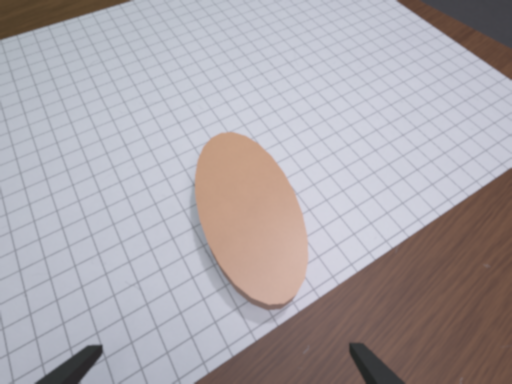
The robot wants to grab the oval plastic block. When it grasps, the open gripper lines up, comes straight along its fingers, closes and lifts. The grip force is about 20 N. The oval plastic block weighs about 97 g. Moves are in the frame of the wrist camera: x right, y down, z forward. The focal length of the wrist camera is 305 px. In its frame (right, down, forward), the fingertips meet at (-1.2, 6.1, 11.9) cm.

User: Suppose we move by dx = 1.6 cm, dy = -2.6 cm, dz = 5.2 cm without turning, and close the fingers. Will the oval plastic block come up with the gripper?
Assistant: Yes.

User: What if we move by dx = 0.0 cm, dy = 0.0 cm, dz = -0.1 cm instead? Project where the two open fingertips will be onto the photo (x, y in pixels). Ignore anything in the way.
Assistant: (101, 350) and (349, 348)

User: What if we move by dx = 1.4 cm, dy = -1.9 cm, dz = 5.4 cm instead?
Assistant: (175, 266) and (343, 265)

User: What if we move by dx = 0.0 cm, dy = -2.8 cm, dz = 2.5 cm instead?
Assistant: (129, 262) and (332, 261)

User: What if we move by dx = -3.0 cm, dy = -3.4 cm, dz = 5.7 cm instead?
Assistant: (100, 238) and (267, 238)

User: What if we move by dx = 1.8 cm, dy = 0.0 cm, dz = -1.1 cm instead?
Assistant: (137, 364) and (406, 362)

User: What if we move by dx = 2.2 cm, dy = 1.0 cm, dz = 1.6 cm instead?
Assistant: (171, 354) and (388, 352)

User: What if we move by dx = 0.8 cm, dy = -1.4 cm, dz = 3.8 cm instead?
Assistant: (156, 283) and (342, 282)

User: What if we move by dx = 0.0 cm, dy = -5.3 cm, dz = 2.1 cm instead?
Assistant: (126, 209) and (334, 208)
